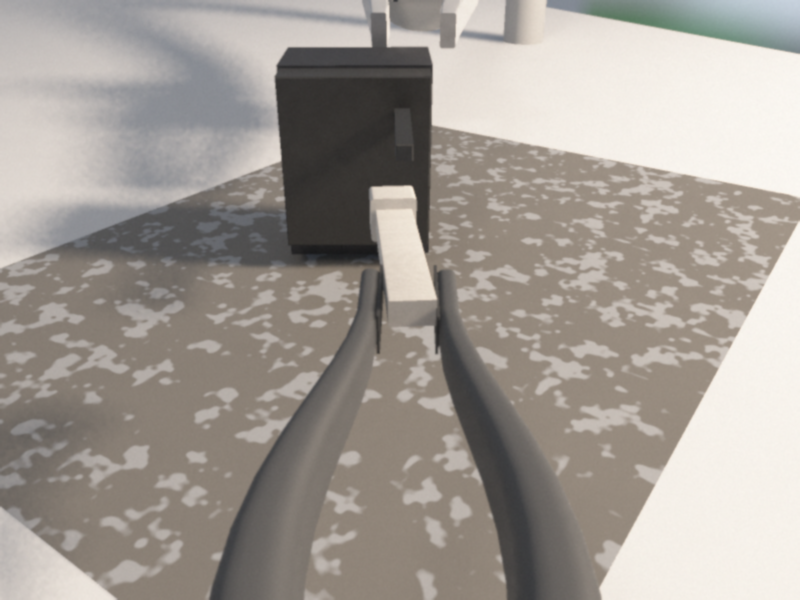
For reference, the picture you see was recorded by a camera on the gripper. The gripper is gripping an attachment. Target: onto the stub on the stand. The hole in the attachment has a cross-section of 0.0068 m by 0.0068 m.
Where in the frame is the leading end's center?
(391, 206)
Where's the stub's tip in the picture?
(404, 153)
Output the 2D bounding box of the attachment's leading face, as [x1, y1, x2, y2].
[369, 185, 412, 227]
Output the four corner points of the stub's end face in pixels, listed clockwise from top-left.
(397, 146), (412, 146), (412, 160), (397, 160)
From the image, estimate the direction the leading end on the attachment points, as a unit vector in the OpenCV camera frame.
[-0.08, -0.44, 0.90]
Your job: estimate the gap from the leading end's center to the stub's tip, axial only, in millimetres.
62.8 mm
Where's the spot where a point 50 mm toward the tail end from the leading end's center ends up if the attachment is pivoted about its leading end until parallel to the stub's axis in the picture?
(392, 291)
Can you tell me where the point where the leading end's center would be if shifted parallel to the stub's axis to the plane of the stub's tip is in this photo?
(390, 140)
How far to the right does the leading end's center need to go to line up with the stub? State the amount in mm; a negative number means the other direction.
5.1
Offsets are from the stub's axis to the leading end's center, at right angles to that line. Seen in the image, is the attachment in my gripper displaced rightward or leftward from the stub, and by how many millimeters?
Leftward, 5.1 mm
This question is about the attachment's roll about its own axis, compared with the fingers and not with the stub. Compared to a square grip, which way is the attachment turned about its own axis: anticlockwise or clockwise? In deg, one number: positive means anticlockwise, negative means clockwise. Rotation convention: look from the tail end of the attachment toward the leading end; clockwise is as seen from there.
0
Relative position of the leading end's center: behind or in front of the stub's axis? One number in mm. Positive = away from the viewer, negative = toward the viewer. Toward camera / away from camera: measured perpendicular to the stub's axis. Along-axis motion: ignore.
-4.9
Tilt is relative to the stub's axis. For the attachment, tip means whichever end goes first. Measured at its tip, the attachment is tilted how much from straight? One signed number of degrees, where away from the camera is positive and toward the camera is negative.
+3°
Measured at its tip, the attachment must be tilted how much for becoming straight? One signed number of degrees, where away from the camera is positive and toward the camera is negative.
-3°
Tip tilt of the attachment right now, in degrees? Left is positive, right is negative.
+4°
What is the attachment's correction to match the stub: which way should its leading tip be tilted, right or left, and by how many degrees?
Right, 4 degrees
